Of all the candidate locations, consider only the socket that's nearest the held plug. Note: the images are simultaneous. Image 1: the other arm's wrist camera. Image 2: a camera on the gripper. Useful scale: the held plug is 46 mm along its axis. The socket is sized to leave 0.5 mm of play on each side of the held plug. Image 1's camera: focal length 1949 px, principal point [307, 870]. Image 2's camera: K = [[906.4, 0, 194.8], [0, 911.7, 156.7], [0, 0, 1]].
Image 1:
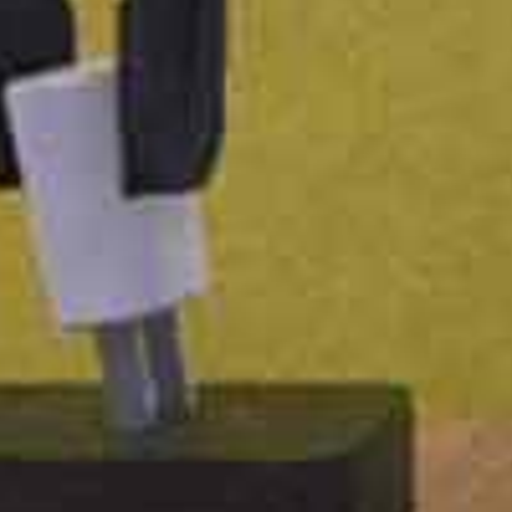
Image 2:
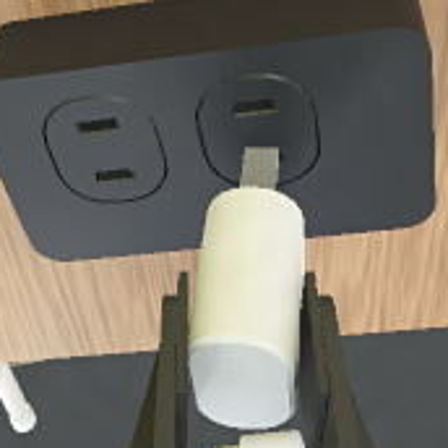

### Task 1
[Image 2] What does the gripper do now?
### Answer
Swing the held plug's back end 5.4° to the right and 3.3° toward the viewer, pivoting on its tip. Turn it 4.8° anticlockwise, as seen from its back end. Shift the held plug 1.0 mm to the left and 9.0 mm toward the viewer. Then push it straight in.
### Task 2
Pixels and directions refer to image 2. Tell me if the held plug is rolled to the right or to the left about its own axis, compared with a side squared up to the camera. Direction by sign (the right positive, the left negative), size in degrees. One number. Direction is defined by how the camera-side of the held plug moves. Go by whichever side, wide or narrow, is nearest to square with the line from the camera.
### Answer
-7.8
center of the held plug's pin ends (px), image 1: [155, 418]
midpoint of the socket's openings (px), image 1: [177, 409]
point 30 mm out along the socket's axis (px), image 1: [160, 190]
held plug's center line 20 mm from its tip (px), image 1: [126, 272]
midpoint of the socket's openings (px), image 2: [258, 134]
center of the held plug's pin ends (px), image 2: [264, 172]
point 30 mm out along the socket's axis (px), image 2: [260, 257]
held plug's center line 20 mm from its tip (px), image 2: [255, 255]
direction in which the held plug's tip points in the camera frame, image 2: [0.13, -0.71, 0.69]
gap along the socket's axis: 0.8 mm
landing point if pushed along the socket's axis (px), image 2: [264, 170]
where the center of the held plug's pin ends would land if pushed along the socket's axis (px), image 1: [155, 423]
